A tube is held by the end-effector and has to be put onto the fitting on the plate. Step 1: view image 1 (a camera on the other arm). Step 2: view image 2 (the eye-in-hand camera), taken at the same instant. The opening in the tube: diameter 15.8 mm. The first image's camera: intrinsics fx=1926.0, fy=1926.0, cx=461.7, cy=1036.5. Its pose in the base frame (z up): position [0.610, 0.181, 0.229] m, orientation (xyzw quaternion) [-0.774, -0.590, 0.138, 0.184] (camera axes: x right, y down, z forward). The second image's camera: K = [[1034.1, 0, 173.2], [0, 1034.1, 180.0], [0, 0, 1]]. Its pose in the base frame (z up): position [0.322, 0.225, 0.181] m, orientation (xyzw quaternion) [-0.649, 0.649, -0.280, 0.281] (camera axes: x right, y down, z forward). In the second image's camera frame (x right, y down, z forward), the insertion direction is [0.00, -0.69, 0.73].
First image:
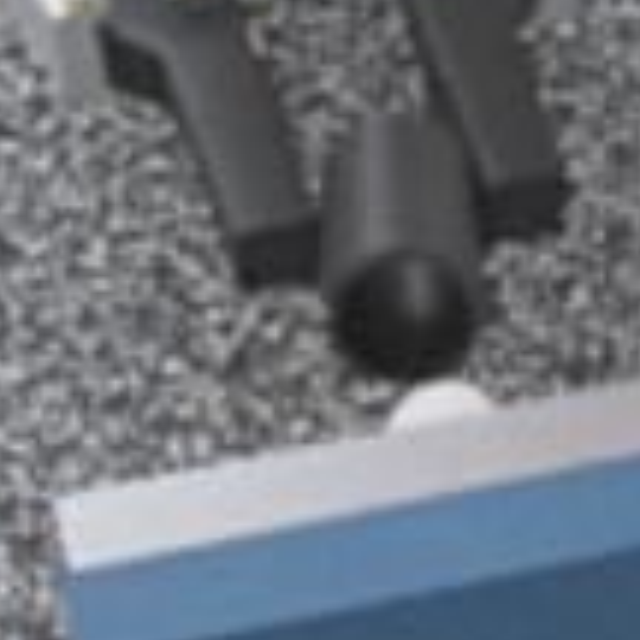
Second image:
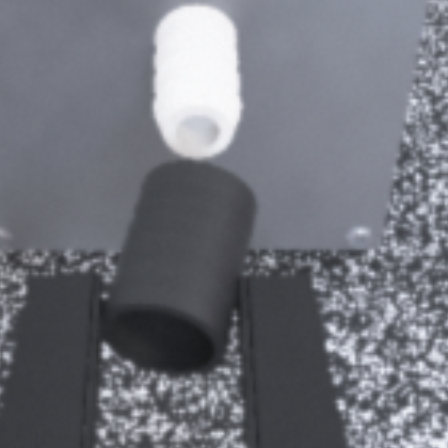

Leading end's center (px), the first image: (403, 321)
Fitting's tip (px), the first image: (439, 424)
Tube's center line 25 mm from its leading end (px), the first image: (397, 193)
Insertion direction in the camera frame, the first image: [0.27, 0.86, -0.43]
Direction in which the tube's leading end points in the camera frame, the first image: [0.05, 0.83, -0.55]
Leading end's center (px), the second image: (199, 198)
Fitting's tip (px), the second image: (198, 132)
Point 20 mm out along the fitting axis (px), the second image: (200, 214)
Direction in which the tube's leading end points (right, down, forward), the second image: [0.22, -0.75, 0.62]
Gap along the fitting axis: 16 mm
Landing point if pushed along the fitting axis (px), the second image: (197, 131)
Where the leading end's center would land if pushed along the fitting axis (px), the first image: (440, 424)

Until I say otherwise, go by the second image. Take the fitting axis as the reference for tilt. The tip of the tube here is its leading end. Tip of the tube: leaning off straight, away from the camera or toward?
Toward

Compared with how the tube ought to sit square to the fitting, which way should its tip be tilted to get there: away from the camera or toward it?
Away from the camera

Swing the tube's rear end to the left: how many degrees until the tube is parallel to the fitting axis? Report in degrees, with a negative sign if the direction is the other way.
-13

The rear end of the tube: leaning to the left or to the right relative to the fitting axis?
Left

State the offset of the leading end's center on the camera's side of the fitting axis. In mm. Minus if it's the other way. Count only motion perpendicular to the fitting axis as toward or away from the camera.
0
